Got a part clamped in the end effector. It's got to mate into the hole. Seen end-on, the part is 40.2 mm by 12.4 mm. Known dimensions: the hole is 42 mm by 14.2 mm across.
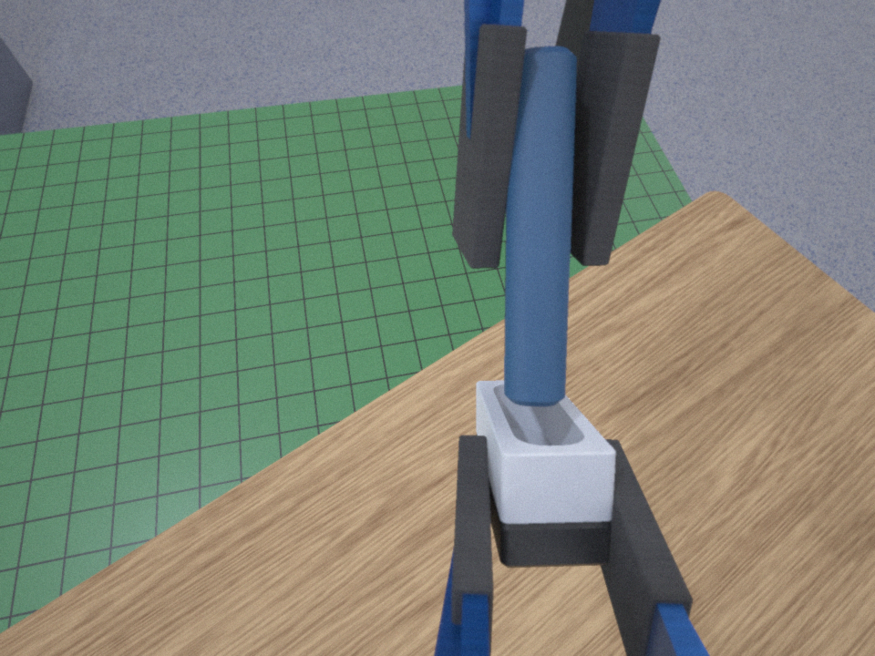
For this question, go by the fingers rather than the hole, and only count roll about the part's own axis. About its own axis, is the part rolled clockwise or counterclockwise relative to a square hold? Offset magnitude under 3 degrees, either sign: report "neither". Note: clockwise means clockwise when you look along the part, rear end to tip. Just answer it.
clockwise
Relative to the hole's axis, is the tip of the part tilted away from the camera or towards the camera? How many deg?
0 degrees
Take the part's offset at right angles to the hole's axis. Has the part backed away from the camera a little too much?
Yes
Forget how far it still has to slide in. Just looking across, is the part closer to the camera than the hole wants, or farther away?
farther away
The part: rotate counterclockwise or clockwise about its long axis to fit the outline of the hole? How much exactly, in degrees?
counterclockwise, 9 degrees
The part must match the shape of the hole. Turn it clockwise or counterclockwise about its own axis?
counterclockwise
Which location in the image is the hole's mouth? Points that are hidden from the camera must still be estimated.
[532, 409]
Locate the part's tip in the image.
[530, 380]
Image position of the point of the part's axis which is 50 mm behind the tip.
[535, 158]
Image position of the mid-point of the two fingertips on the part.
[526, 250]
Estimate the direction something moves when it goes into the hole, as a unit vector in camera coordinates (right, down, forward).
[0.01, 0.98, 0.18]
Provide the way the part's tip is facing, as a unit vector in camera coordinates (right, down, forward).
[0.01, 0.98, 0.18]
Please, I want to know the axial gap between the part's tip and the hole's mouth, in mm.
5.9 mm
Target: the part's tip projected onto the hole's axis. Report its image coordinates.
[533, 384]
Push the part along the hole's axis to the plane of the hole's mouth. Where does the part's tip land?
[530, 404]
